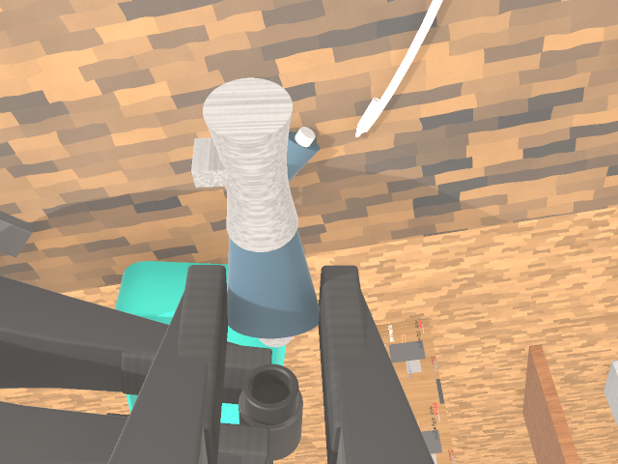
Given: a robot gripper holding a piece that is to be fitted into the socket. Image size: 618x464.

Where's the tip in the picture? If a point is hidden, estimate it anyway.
(276, 330)

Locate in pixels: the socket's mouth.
(270, 385)

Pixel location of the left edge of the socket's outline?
(250, 385)

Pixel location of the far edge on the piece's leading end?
(275, 314)

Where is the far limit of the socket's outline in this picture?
(271, 368)

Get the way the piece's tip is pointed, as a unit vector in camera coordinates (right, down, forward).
[0.02, 0.59, 0.80]

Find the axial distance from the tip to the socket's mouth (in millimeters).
19.9 mm

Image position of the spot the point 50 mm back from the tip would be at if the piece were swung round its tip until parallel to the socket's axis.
(277, 171)

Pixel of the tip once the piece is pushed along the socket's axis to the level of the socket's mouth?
(275, 377)

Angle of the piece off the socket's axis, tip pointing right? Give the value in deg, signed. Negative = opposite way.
4

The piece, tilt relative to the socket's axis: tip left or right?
right

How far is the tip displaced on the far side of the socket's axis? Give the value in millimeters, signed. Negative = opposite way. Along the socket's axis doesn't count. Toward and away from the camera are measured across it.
2.7

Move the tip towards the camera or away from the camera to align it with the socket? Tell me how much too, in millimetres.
towards, 2.7 mm

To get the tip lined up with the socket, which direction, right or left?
left

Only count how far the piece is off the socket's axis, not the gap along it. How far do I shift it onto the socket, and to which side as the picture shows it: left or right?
1.3 mm to the left

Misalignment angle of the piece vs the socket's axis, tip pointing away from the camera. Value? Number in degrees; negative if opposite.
14

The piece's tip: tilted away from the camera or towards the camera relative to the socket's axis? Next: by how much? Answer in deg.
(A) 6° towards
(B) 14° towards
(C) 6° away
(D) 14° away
D
